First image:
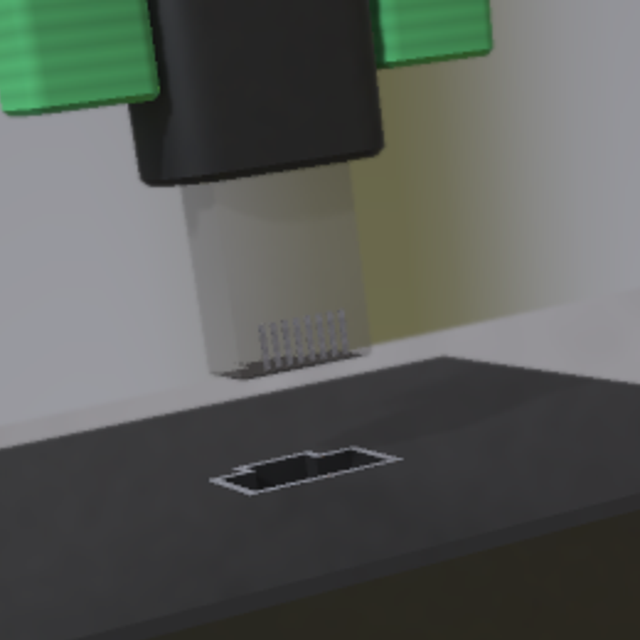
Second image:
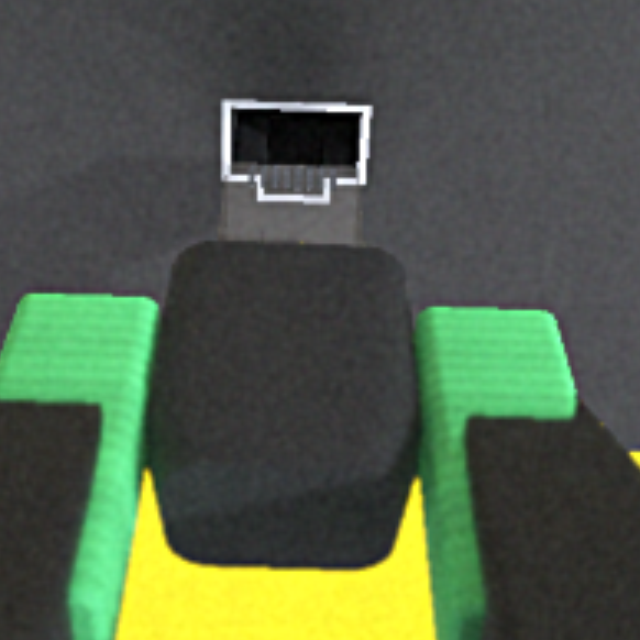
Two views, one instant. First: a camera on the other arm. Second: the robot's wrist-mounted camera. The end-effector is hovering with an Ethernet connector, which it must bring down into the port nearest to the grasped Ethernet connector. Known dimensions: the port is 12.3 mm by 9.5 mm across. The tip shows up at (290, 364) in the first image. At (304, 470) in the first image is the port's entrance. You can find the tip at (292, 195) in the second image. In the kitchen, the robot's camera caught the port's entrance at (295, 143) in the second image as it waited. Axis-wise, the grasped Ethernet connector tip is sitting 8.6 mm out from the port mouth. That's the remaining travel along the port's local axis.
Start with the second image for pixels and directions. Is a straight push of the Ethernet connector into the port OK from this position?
Yes. It's lined up and straight, so push it straight in.
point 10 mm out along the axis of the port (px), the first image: (287, 347)
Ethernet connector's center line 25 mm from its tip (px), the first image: (244, 33)
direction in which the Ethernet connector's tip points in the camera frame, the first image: [0.13, 0.93, 0.35]
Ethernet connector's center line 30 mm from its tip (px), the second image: (283, 441)
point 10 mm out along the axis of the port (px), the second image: (293, 201)
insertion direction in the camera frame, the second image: [0.01, -0.57, 0.82]
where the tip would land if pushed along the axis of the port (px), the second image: (293, 145)
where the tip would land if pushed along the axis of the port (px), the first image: (304, 469)
